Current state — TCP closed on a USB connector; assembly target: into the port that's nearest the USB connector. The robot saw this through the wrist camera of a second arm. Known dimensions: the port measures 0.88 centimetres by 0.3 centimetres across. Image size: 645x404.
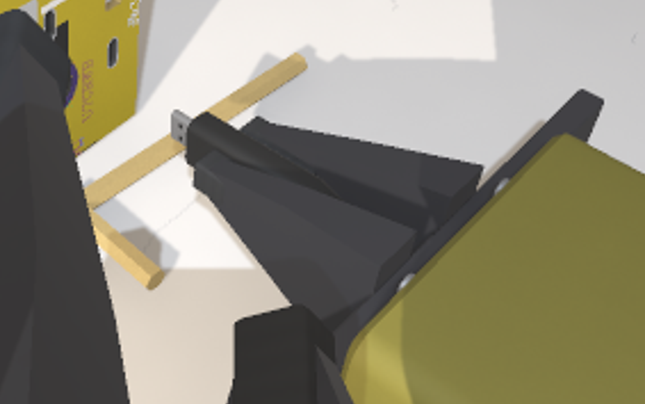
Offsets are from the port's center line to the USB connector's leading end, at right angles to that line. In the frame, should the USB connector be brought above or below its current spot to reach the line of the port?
Above

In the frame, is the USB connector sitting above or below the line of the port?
Below

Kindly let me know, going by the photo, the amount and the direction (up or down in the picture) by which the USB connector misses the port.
Down, 6 mm

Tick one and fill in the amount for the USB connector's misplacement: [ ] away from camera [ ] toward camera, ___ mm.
Toward camera, 3 mm

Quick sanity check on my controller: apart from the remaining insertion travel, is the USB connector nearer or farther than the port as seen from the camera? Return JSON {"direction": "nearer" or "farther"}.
{"direction": "nearer"}
